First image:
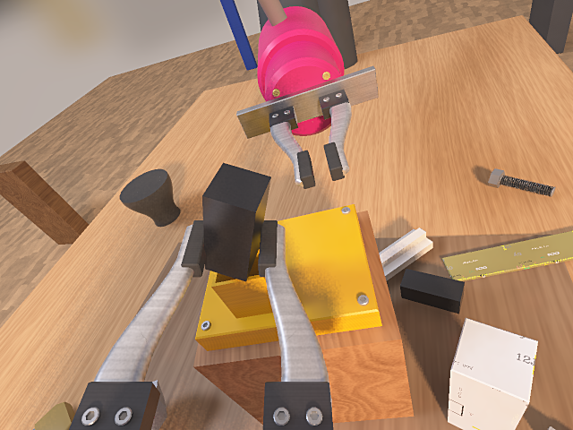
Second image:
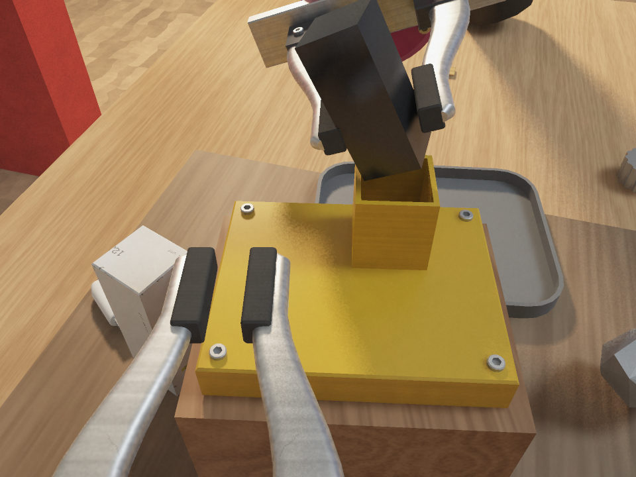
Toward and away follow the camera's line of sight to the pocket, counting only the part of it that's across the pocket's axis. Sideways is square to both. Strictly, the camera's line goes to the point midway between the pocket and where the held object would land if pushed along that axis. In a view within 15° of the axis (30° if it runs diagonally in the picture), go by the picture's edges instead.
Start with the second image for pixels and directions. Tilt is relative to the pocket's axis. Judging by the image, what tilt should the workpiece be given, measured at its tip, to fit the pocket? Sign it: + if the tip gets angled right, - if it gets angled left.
-27°
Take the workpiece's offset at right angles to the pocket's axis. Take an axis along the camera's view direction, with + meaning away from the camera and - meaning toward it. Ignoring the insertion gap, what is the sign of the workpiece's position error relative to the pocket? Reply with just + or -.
+
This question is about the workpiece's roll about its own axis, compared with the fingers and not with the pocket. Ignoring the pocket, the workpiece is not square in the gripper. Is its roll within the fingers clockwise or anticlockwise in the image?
Clockwise
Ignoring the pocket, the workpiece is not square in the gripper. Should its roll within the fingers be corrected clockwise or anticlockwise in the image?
Anticlockwise
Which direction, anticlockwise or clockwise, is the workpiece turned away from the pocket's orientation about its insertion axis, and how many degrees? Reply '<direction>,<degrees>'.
clockwise,14
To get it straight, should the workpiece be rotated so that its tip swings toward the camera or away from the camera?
Away from the camera
